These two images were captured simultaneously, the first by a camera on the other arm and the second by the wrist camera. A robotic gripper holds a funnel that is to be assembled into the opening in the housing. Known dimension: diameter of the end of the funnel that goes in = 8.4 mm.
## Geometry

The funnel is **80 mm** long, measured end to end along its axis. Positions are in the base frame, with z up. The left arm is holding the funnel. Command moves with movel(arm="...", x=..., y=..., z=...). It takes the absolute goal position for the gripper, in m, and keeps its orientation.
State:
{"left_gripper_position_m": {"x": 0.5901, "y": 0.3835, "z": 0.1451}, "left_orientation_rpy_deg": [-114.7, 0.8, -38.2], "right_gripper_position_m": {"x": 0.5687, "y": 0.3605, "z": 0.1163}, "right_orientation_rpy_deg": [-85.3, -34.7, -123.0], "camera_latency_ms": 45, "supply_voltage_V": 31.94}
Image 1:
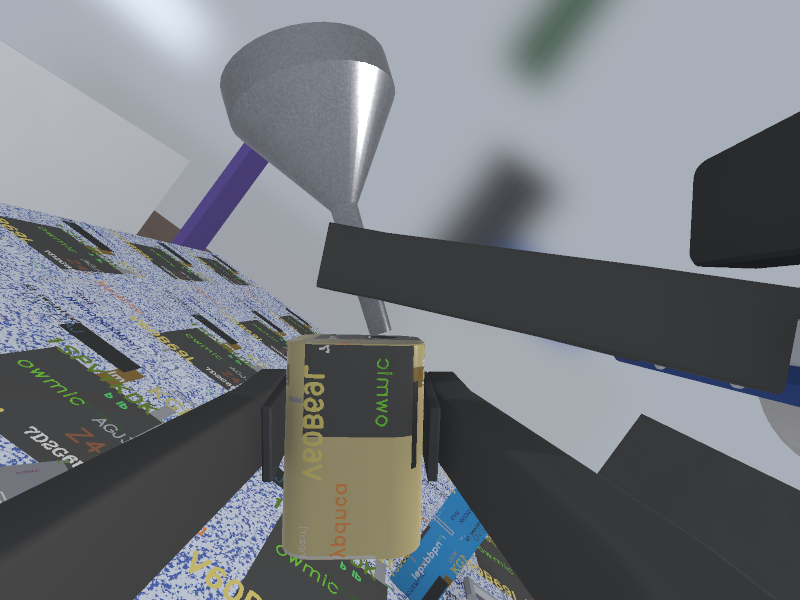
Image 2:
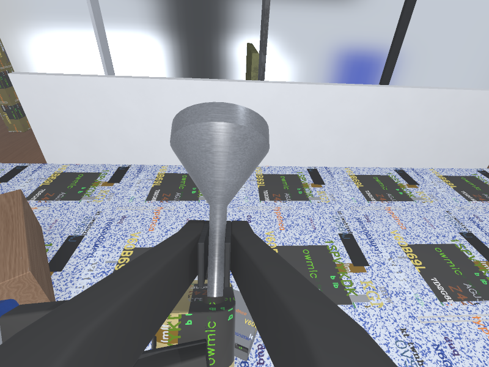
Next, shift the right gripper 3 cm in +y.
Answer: movel(arm="right", x=0.5687, y=0.3905, z=0.1163)
